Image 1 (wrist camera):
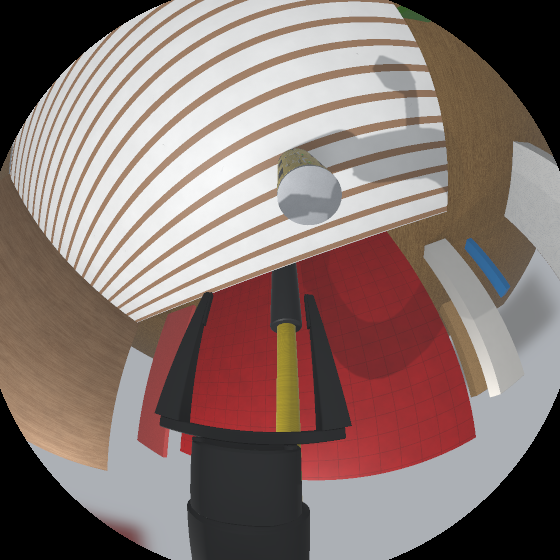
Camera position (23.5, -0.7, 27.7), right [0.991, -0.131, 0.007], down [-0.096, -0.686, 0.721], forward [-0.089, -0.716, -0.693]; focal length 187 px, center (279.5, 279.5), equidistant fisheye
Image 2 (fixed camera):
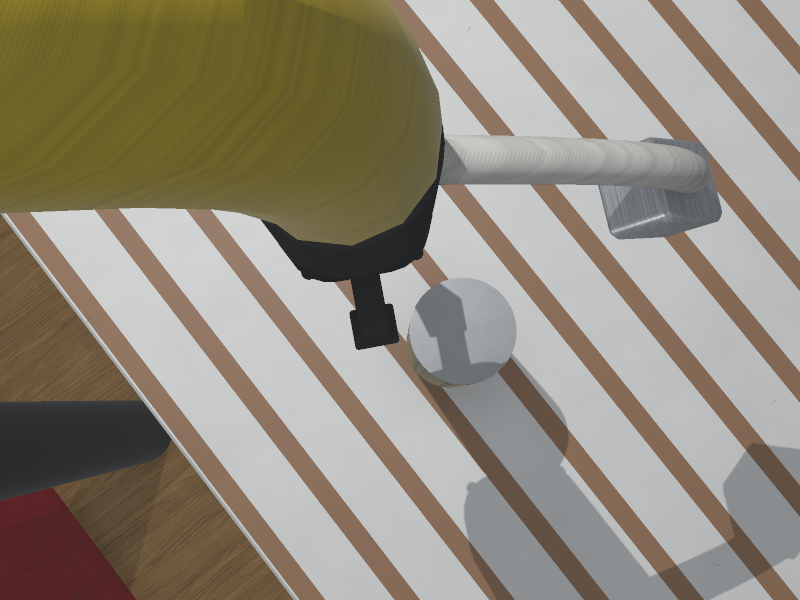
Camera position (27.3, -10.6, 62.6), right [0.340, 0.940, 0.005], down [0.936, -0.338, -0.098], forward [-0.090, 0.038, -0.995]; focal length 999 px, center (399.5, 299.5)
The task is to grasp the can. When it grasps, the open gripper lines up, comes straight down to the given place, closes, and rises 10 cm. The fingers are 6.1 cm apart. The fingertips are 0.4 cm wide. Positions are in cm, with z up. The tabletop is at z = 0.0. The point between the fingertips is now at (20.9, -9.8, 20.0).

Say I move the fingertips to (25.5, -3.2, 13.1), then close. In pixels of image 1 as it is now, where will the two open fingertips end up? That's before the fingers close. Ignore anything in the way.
(267, 157) and (347, 164)

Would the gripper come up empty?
Yes.

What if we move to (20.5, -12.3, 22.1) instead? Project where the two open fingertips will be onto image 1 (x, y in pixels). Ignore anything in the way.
(215, 338) and (301, 341)

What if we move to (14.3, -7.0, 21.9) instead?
(114, 294) and (184, 299)

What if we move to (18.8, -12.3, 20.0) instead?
(201, 315) and (277, 318)

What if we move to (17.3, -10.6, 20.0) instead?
(177, 303) and (253, 306)

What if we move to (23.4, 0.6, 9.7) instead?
(239, 118) and (310, 119)

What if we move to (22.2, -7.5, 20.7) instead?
(215, 274) and (327, 276)

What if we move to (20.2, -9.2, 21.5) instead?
(194, 307) and (293, 310)

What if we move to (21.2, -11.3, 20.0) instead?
(225, 306) and (309, 308)
